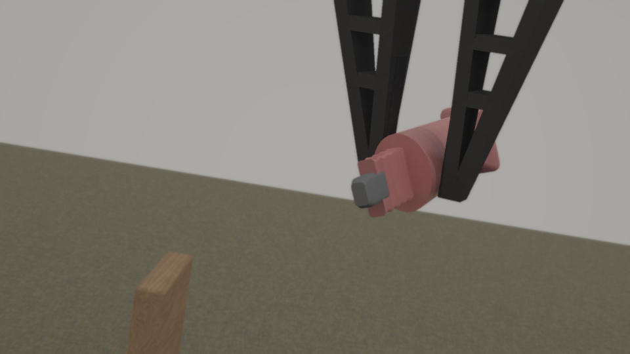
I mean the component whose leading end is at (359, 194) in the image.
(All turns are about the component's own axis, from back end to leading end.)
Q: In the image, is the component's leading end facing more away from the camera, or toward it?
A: toward
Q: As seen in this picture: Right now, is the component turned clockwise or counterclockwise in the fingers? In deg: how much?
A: 21 degrees counterclockwise
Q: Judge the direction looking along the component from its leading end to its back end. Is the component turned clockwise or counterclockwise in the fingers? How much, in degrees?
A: 21 degrees counterclockwise
